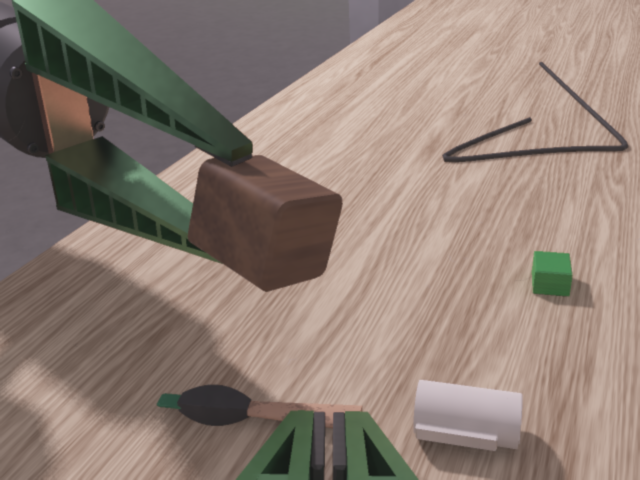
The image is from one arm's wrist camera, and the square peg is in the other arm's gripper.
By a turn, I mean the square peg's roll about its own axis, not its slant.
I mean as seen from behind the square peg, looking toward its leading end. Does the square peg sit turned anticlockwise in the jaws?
yes

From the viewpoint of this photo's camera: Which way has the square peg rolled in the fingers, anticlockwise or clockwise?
clockwise
